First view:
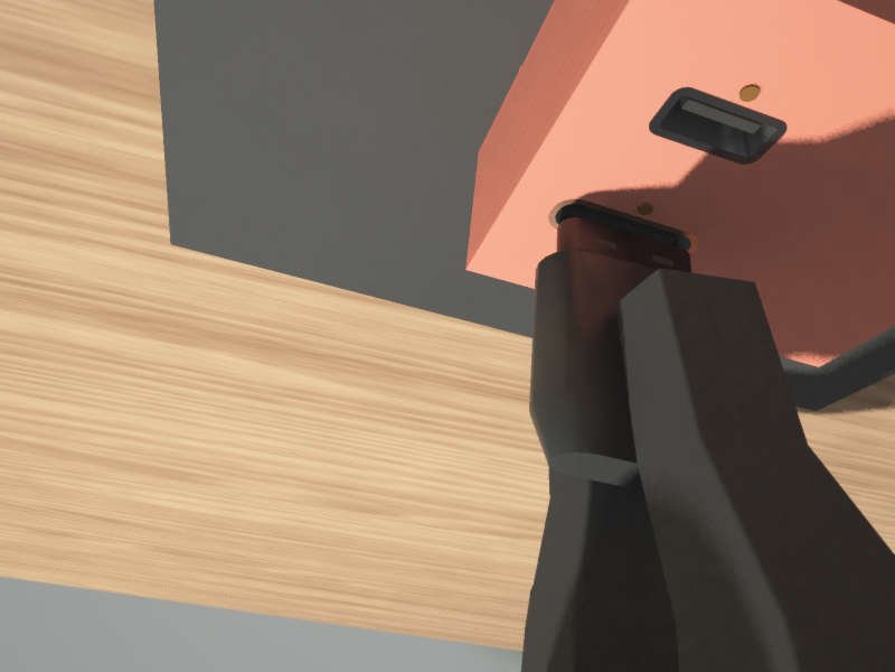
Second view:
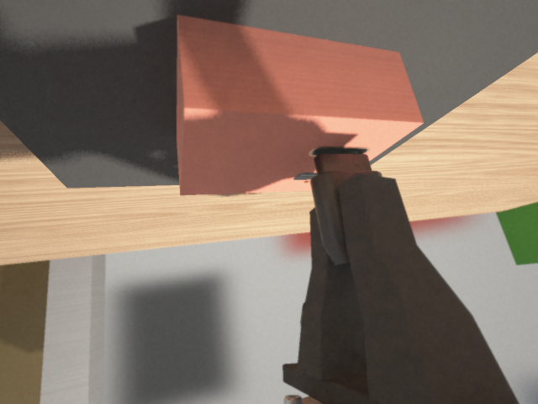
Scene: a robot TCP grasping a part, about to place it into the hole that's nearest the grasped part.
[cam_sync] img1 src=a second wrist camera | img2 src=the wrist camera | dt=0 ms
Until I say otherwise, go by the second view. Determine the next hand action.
It's lined up and straight, so slide it straight in.
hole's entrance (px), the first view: [623, 231]
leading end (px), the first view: [624, 242]
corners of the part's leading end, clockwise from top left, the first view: [567, 212], [696, 251], [676, 269], [552, 233]
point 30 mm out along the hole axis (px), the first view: [630, 430]
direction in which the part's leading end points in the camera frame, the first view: [0.10, -0.86, 0.50]
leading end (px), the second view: [341, 156]
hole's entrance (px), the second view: [339, 151]
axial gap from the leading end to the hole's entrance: 2 mm
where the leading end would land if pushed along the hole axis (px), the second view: [339, 151]
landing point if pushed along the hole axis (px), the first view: [623, 232]
